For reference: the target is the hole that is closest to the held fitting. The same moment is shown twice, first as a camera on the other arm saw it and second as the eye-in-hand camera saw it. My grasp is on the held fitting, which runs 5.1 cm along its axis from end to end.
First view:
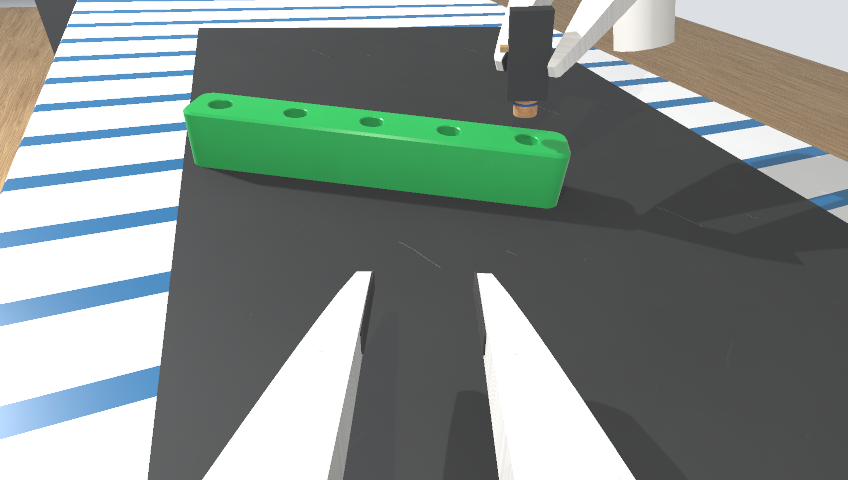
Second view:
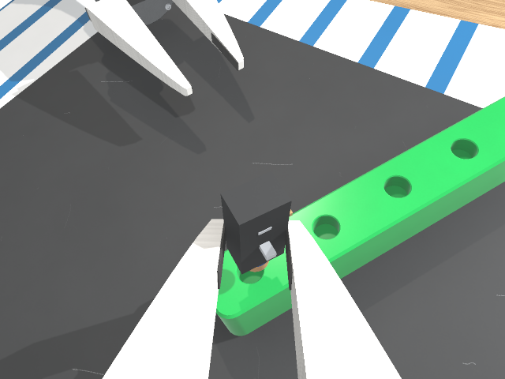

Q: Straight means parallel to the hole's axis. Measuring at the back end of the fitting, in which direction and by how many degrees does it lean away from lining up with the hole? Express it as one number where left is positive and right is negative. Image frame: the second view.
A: -8°
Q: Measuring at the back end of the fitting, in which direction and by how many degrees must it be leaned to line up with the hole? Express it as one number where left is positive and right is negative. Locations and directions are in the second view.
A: +8°
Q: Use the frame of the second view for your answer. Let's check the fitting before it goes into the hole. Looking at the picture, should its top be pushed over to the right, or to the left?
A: Left
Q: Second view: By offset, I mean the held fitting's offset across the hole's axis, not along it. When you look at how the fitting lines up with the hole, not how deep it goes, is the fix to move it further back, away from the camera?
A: Yes
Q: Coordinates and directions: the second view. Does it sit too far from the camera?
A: No.
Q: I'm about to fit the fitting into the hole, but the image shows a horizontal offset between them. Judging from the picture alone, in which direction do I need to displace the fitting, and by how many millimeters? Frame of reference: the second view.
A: Left, 3.9 mm.
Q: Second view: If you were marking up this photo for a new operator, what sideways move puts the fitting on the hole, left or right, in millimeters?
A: Left, 3.9 mm
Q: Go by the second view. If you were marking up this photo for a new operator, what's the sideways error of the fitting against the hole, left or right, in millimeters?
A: Right, 3.9 mm
